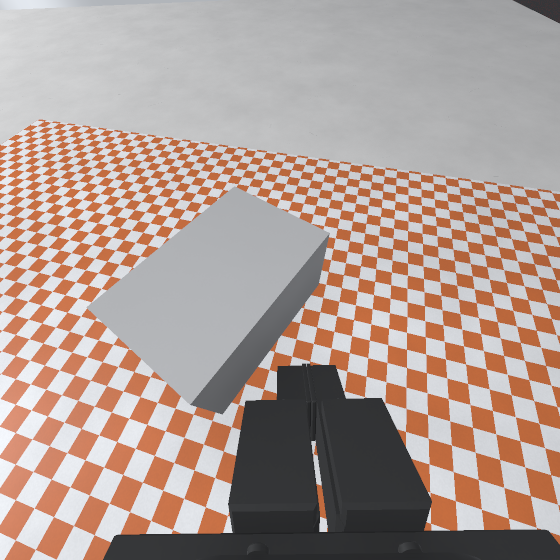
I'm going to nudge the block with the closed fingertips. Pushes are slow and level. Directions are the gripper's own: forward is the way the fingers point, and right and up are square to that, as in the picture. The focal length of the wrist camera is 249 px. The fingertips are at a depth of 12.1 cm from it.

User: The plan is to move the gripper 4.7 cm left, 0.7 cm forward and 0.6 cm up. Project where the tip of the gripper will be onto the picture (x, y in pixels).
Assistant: [211, 362]

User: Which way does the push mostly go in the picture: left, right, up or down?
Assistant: left

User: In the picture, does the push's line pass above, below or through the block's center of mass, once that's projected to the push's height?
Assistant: Below it

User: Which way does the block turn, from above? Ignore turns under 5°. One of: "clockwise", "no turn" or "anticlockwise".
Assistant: clockwise

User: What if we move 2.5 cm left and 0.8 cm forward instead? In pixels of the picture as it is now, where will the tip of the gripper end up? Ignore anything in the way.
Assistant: [255, 371]

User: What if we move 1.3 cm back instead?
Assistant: [308, 402]

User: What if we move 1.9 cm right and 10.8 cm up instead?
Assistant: [364, 124]

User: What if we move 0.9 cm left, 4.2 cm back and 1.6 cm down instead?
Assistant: [292, 507]
